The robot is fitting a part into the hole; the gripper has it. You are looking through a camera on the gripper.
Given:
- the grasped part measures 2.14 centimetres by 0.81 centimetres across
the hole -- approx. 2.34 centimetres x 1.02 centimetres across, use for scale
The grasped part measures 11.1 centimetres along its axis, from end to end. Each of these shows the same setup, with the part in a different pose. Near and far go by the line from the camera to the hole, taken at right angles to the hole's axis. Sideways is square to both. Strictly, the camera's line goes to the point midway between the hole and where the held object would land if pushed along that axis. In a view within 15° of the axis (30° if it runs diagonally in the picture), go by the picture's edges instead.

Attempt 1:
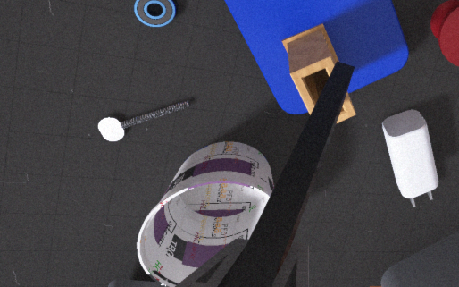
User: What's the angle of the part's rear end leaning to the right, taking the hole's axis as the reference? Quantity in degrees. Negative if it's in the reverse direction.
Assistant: -21
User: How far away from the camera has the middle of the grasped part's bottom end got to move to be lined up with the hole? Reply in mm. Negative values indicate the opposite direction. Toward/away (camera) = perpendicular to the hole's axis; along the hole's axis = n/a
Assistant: 4.2
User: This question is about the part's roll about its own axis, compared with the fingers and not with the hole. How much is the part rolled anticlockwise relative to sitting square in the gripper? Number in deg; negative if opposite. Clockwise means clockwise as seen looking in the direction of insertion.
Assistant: -17

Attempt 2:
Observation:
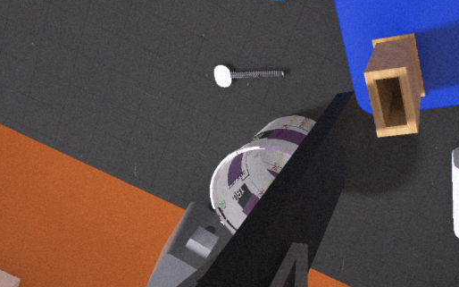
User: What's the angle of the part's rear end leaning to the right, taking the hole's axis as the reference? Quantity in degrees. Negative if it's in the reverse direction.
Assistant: -3
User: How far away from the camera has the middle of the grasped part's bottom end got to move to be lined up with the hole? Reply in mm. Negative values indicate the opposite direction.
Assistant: -10.7
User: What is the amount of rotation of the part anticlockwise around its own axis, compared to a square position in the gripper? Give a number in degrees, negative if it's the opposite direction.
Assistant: 13
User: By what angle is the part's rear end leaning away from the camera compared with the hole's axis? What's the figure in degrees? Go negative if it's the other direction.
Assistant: -5

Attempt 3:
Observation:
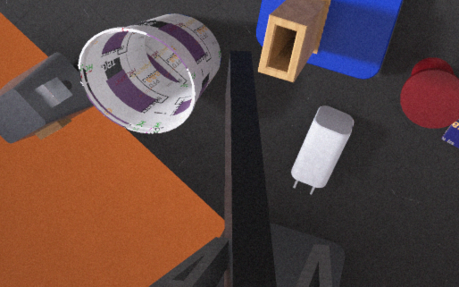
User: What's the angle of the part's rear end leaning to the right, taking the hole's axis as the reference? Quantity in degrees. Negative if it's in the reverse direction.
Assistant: 22
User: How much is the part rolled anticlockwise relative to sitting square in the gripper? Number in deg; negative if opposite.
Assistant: -14

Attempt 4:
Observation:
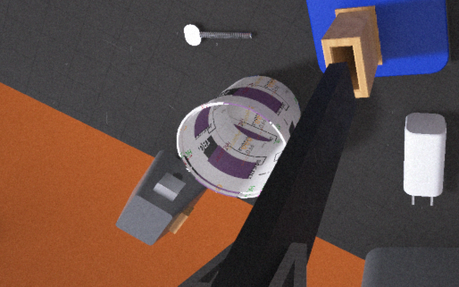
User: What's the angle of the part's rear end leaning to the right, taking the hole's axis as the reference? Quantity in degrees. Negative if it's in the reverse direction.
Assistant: 0
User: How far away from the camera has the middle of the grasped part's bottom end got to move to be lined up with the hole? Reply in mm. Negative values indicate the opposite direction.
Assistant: 2.2
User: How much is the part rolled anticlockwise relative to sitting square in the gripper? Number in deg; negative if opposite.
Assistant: 10
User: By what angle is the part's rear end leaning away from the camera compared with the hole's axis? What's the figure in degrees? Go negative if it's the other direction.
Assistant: 0

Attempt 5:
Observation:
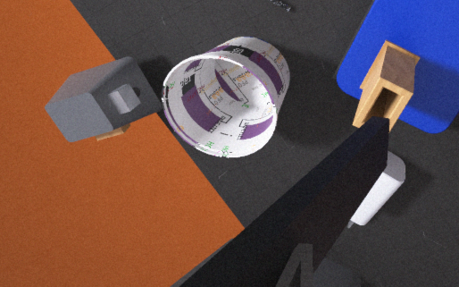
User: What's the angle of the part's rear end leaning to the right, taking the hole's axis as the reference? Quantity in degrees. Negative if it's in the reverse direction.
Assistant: -13
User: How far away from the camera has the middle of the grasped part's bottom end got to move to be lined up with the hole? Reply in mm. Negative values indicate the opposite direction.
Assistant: 1.1
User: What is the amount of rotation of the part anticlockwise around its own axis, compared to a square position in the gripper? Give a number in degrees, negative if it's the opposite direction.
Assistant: -2
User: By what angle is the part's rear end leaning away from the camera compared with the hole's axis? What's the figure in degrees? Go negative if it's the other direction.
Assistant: -16

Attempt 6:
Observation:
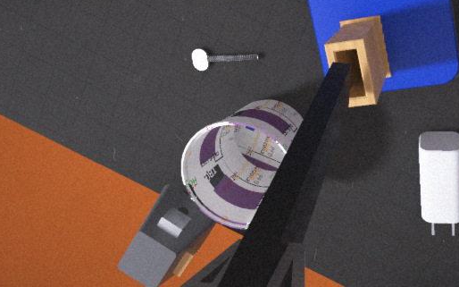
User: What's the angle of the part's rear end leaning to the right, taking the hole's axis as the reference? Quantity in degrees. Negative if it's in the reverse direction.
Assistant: 5
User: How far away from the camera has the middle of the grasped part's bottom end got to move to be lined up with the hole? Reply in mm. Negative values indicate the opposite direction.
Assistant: -1.6
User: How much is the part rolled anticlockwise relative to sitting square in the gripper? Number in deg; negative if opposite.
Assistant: -5
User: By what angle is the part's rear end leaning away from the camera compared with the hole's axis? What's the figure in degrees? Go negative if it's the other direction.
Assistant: 5

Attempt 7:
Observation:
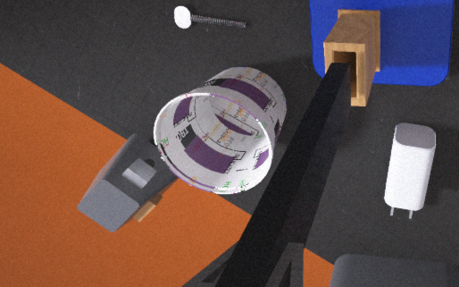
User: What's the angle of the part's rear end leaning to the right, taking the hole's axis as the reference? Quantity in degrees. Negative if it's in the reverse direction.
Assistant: 0
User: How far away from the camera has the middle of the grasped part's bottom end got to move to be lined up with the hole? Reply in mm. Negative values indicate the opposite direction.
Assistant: 0.0
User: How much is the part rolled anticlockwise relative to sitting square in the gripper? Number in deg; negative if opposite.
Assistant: 0
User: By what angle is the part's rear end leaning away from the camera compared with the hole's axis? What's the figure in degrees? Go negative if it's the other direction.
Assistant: 0
